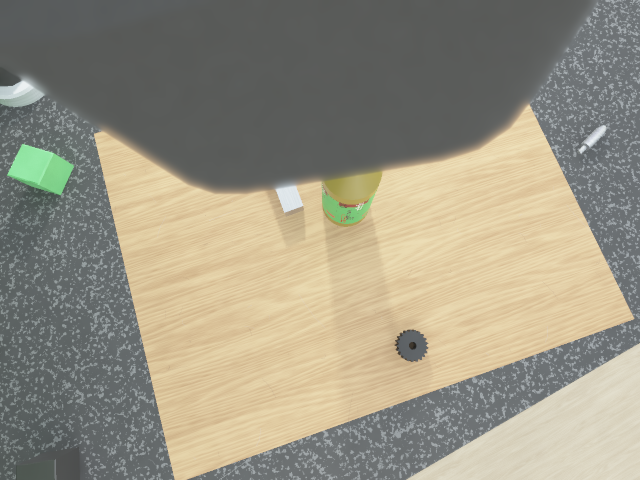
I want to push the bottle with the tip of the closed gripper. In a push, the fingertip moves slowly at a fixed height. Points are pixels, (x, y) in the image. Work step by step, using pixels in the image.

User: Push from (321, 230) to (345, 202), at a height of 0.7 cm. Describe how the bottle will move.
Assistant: Center of mass: (349, 186)
The push is 0.7 cm up, and the edge of the base is 2.8 cm past the center of mass.
Tipping takes table friction over about 4.0, and most tables have less.
Answer: It slides along, and stays upright.
